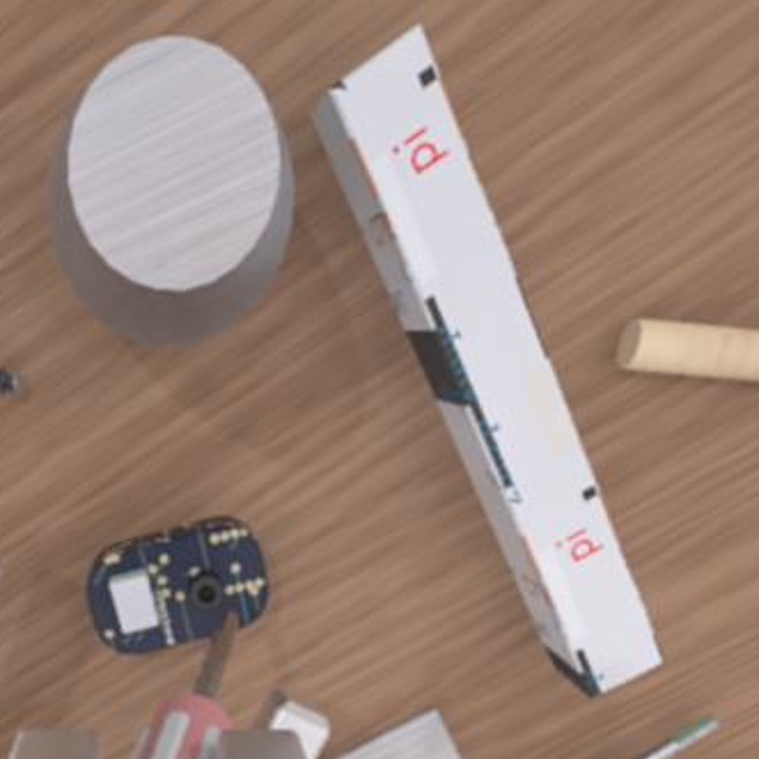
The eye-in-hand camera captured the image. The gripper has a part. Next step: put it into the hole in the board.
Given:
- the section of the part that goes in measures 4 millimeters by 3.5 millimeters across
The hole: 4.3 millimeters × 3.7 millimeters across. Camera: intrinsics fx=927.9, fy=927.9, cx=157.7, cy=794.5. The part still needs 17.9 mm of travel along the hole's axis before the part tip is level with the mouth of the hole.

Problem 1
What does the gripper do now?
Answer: Swing the part's tail end 13° to the right and 4° nearer to the camera, pivoting on its tip. Twist it 15° anticlockwise, as seen from its tail end. Move the part 3.4 mm to the left and 1.0 mm nearer to the camera. Then guide it straight in.
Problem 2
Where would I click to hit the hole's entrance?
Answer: (206, 594)
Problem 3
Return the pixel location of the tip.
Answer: (229, 619)
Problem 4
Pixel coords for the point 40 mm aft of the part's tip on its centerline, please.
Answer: (195, 719)
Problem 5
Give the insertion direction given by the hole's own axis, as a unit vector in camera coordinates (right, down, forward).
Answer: [0.00, -0.45, 0.89]
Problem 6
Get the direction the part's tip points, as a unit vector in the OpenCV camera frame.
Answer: [0.20, -0.54, 0.82]
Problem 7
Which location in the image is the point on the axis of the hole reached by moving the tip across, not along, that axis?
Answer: (211, 618)
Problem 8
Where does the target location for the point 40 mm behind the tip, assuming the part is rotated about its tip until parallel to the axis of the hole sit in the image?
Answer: (248, 694)
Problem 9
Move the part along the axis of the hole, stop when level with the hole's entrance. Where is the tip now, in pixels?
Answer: (223, 594)
